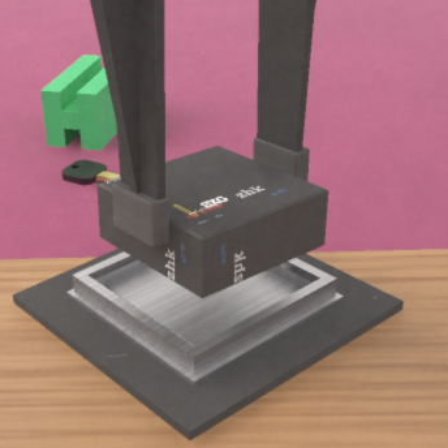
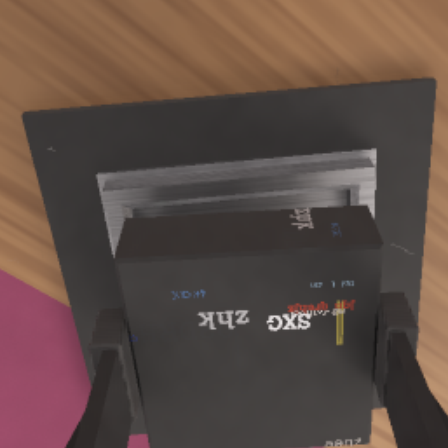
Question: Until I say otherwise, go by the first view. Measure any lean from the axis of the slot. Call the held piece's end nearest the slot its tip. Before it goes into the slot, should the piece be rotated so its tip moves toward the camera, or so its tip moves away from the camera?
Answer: It should be rotated so its tip moves away from the camera.
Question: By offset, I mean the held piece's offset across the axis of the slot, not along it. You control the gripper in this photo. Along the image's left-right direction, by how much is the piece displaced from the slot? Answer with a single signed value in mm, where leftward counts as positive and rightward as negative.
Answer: -3 mm
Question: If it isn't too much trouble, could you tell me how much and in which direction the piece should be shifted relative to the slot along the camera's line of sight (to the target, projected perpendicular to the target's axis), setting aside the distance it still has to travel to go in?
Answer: 3 mm away from the camera
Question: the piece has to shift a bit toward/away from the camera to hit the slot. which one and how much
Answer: away, 3 mm
